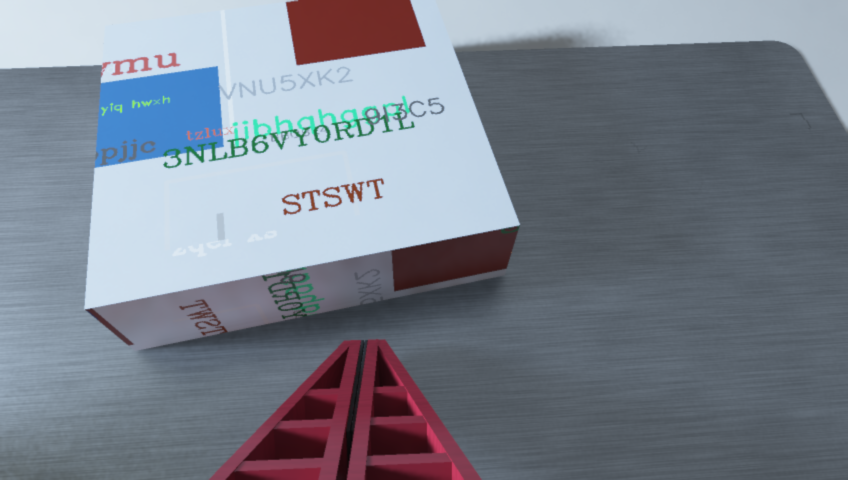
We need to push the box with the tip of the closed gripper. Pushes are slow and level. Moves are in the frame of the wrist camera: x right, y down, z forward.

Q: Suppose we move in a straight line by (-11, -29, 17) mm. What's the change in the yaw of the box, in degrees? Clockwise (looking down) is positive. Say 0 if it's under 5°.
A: 0

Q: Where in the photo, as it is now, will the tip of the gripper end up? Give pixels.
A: (330, 246)

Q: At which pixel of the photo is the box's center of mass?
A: (298, 146)

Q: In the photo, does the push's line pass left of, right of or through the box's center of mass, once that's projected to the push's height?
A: Through it

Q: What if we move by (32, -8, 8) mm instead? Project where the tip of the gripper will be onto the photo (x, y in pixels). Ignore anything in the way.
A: (490, 326)

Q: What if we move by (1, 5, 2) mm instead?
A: (371, 383)

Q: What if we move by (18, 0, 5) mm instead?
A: (439, 359)
